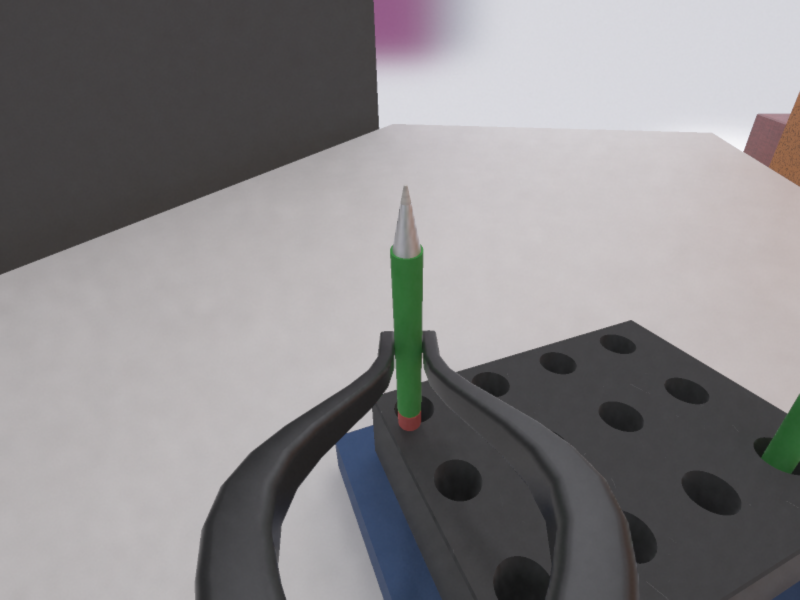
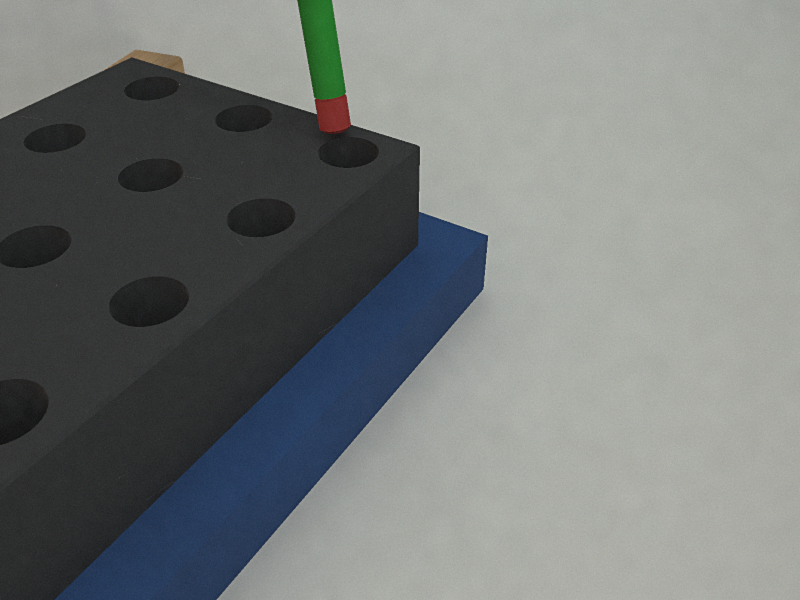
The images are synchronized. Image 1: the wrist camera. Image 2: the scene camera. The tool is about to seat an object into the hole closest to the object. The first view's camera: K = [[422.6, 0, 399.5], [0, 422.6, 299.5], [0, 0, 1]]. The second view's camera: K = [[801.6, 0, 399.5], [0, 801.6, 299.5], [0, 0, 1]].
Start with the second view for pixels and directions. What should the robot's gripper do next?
Tilt the object's back end 6° right and 10° to the near side, pivoting on its leading end. Shift the object 3.1 mm right and 8.9 mm to the near side. Then push it straight in.
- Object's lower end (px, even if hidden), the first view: [409, 422]
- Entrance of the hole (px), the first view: [414, 408]
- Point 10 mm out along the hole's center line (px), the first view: [414, 389]
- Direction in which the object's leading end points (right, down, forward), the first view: [0.02, 0.74, 0.67]
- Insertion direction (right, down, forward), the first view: [0.02, 0.87, 0.50]
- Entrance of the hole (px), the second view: [348, 152]
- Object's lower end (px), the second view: [335, 129]
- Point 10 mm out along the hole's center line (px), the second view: [346, 117]
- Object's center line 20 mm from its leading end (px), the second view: [323, 55]
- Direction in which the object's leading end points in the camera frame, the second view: [0.12, 0.86, 0.50]
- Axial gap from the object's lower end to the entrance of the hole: 1.9 mm
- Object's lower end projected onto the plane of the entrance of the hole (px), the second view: [336, 136]
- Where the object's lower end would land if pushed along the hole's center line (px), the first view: [409, 425]
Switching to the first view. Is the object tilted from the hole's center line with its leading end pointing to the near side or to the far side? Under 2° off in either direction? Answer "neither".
Far side
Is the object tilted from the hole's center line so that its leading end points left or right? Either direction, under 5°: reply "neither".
neither
